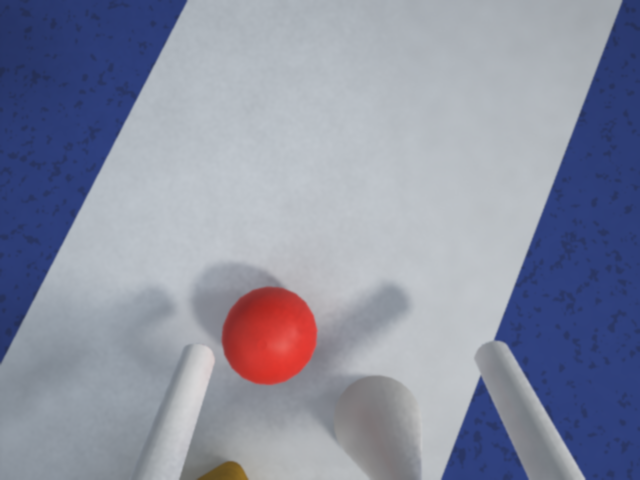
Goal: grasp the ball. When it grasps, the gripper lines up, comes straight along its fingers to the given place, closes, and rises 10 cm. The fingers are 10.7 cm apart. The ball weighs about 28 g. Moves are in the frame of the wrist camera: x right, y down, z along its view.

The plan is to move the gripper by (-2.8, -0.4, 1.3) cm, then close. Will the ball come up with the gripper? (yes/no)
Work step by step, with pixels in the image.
Open fingertips: (161, 333) and (398, 331)
Their height above the table: 3.0 cm
Way in: clear.
The fingers overlap it by 1.8 cm from their tips.
Width at the pads: 4.1 cm
Once gripped, the pads press on it about 15° from head-on.
Weight: about 28 g
Center of mass: (270, 333)
The pads can hold that.
Answer: yes

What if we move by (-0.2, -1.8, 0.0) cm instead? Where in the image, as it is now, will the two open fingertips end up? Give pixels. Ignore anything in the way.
(209, 308) and (469, 306)

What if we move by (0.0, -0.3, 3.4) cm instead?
(236, 323) and (442, 322)
